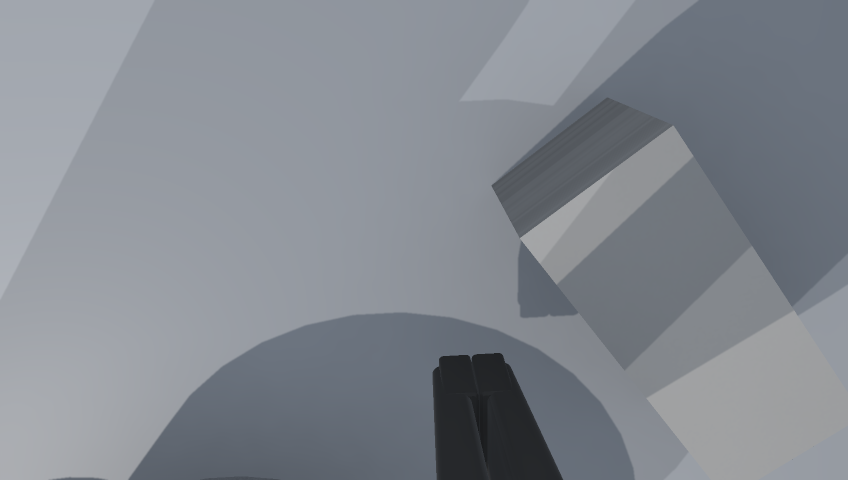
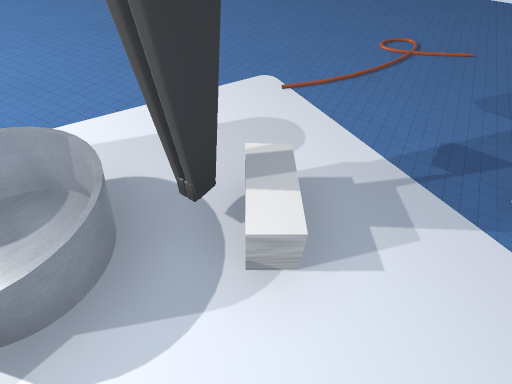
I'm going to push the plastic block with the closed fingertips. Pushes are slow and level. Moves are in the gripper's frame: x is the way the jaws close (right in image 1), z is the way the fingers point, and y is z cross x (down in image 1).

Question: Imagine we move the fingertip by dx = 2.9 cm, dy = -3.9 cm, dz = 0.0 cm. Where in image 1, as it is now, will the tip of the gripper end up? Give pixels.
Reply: [622, 210]

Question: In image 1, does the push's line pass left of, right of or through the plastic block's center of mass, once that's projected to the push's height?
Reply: Left of it

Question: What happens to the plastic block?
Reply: It slides, and turns clockwise by about 40° (seen from above).

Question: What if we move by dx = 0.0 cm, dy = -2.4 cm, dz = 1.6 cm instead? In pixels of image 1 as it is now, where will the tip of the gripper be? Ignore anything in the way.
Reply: [461, 260]

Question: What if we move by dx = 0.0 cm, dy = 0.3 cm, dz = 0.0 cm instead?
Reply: [471, 405]

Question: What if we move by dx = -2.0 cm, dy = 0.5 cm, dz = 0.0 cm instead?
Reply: [376, 420]
